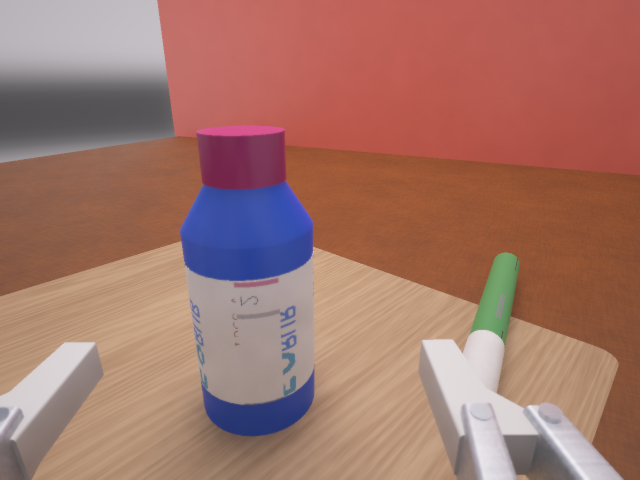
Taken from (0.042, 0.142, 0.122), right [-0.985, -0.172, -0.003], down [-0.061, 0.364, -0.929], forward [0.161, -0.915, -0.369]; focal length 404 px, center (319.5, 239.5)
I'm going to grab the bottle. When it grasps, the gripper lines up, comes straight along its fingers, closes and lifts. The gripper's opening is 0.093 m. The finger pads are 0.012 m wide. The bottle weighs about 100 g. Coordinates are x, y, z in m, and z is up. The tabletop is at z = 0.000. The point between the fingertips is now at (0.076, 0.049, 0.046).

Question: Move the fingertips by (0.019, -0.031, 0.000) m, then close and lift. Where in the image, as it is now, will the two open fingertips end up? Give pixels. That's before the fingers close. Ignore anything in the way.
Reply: (110, 299) and (362, 297)

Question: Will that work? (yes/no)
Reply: yes
